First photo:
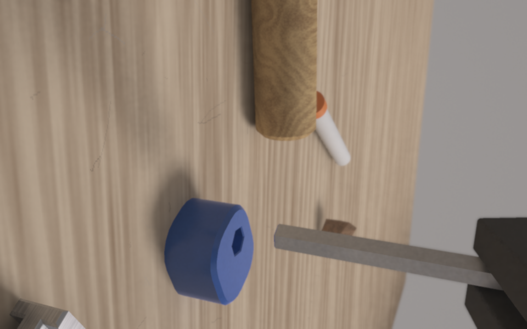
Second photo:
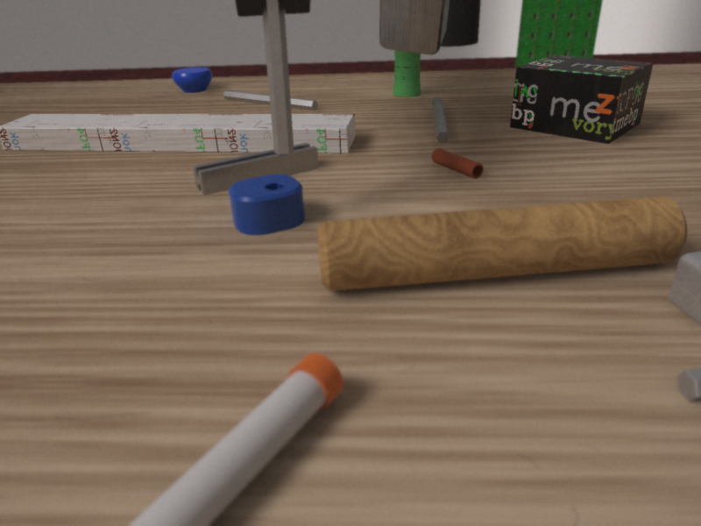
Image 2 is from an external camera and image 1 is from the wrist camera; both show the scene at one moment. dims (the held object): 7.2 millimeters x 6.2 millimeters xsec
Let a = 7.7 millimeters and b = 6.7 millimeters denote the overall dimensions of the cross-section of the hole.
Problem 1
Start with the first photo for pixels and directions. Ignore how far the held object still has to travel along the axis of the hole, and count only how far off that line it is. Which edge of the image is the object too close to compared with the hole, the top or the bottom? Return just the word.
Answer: top

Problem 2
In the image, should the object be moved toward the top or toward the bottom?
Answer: Bottom

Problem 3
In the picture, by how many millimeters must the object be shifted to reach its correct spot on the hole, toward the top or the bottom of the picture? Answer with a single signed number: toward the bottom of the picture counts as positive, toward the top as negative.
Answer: +3 mm

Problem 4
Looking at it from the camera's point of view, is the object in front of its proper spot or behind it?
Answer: front

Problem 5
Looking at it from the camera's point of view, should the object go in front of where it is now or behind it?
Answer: behind

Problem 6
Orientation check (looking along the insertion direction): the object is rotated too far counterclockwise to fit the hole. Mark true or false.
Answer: False

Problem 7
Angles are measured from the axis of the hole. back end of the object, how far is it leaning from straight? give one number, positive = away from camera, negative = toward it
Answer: -2°

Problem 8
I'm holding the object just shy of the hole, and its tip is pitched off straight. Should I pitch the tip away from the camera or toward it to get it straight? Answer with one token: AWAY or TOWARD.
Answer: TOWARD
